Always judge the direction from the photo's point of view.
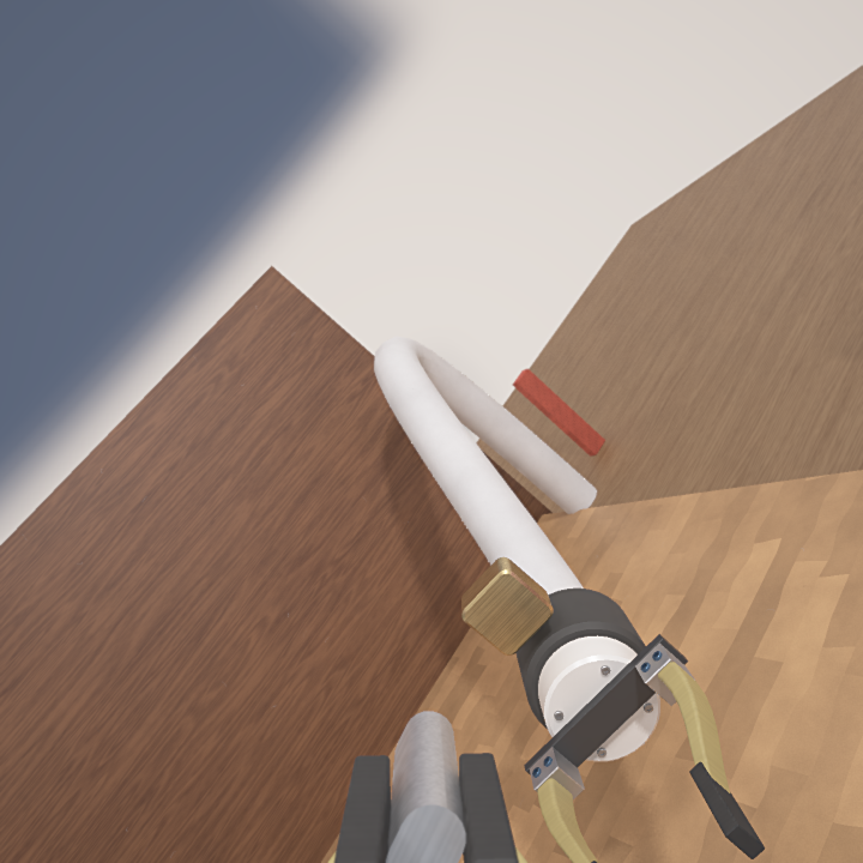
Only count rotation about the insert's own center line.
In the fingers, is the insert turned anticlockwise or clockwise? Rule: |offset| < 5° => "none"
clockwise

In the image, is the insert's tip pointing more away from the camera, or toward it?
away

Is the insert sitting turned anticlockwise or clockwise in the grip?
clockwise
